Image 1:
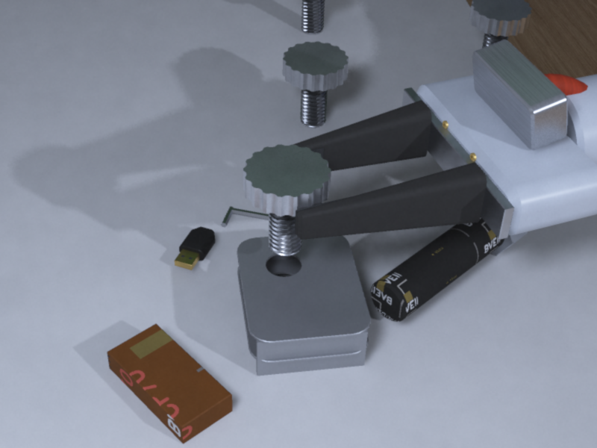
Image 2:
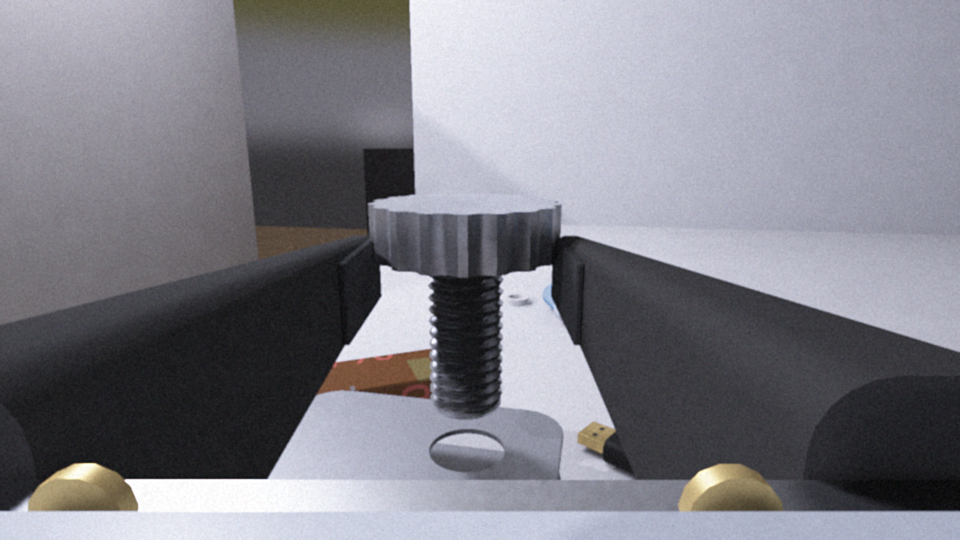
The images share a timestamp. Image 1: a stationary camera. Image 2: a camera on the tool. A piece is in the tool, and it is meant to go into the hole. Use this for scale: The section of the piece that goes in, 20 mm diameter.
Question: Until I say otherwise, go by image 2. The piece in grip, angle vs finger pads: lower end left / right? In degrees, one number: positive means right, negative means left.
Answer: 0

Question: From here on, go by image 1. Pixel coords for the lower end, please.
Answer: (285, 245)

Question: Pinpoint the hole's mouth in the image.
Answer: (283, 264)

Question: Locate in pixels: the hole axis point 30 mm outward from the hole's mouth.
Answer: (284, 225)

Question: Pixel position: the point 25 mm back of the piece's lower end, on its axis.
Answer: (286, 212)

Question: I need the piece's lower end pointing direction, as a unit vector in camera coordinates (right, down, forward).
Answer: [-0.03, 0.76, 0.65]

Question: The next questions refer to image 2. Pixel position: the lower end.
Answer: (466, 402)

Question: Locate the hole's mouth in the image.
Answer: (466, 449)

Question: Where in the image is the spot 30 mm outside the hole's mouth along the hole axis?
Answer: (466, 350)

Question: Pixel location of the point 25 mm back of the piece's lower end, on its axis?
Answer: (466, 316)

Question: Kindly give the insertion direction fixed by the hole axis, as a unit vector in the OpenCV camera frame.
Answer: [0.00, 0.97, 0.23]

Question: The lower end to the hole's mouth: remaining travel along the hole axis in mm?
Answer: 14.7 mm

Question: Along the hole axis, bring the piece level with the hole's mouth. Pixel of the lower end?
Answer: (466, 450)

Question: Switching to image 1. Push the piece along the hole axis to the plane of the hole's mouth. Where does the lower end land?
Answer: (284, 264)
